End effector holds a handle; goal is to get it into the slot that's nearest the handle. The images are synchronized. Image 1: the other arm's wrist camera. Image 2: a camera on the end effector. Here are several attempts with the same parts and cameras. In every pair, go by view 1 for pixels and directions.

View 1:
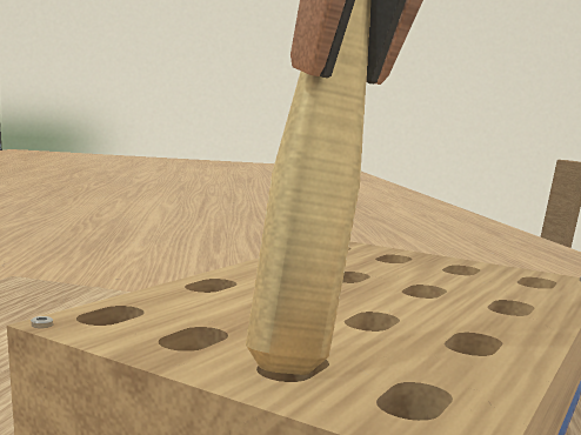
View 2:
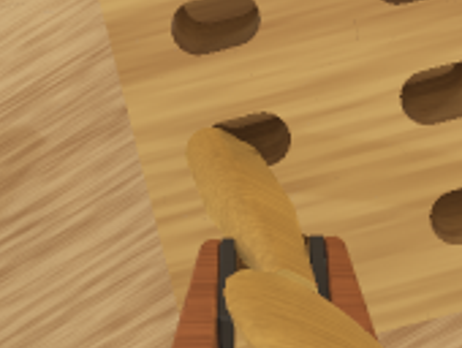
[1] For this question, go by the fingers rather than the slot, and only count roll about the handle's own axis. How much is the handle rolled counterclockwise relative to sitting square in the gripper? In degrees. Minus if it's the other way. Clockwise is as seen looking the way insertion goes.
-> -31
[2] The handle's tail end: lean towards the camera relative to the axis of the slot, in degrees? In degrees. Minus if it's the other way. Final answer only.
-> -9
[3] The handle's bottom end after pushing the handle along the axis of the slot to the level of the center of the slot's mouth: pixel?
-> (283, 374)

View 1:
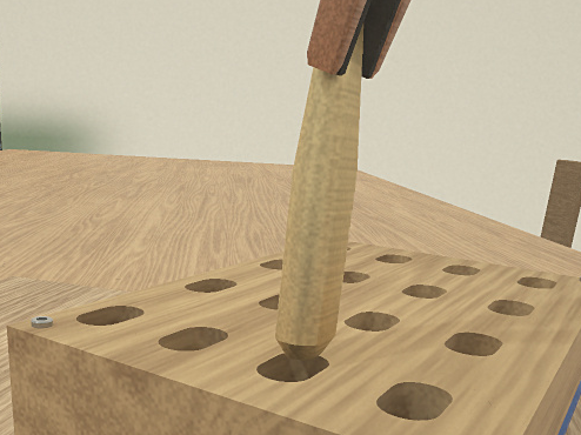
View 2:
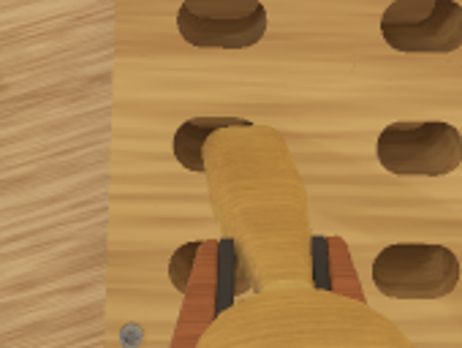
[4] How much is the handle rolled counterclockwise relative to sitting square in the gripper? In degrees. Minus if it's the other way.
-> 0
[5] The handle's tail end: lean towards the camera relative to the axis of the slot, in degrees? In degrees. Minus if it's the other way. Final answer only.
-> -3
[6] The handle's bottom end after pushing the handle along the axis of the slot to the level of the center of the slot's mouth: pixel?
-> (303, 358)

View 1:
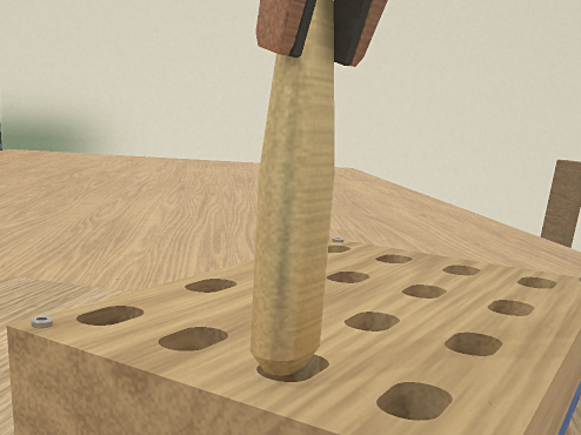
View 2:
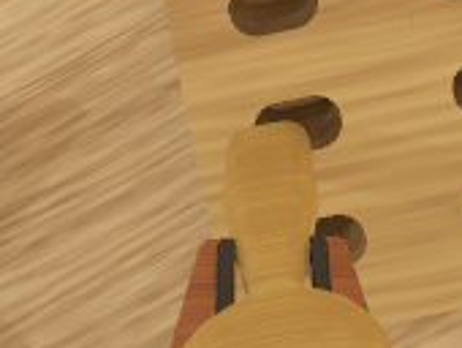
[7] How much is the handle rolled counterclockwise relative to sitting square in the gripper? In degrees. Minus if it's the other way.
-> 9
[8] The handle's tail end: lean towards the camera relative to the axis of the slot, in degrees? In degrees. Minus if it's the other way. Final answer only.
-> -1
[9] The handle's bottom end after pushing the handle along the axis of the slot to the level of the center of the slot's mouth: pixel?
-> (283, 377)

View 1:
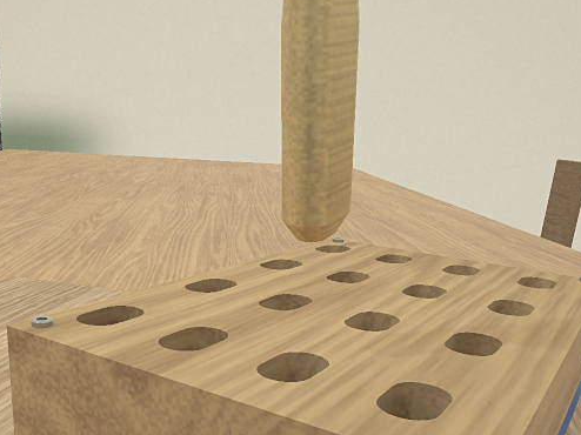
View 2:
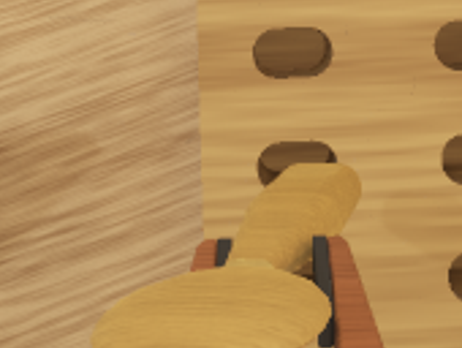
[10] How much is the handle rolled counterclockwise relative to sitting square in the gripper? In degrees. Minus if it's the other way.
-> 0
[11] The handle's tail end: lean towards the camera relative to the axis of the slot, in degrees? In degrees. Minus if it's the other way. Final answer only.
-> 10
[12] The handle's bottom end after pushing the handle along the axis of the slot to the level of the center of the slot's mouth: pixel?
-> (304, 360)

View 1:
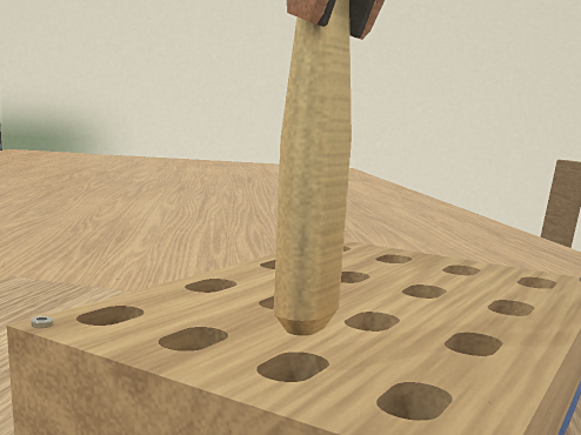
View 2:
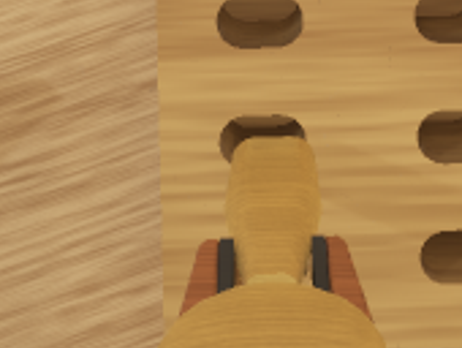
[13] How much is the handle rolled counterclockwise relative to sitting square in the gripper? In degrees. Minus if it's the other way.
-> 0
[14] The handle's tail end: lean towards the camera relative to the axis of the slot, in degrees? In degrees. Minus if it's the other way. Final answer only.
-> 0
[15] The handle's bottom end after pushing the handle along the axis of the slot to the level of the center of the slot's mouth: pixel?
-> (302, 364)
